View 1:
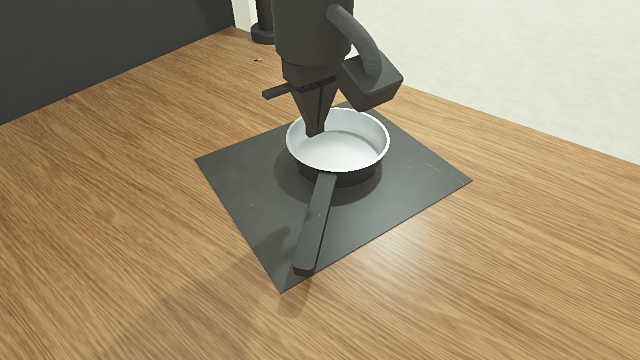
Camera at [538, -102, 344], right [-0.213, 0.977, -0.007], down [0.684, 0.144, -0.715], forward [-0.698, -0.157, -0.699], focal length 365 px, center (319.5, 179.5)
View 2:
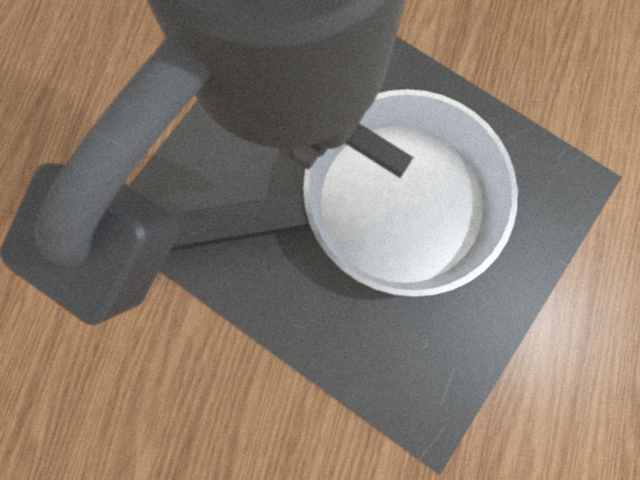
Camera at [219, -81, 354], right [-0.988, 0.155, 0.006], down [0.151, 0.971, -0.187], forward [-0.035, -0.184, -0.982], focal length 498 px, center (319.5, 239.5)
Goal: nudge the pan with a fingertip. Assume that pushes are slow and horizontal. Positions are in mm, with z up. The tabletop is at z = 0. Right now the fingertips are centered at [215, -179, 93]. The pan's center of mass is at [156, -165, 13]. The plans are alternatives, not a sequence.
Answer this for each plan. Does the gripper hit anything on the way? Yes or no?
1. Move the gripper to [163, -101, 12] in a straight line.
Yes
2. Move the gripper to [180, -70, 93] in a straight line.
No
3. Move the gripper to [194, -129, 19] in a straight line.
Yes
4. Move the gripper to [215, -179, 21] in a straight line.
Yes
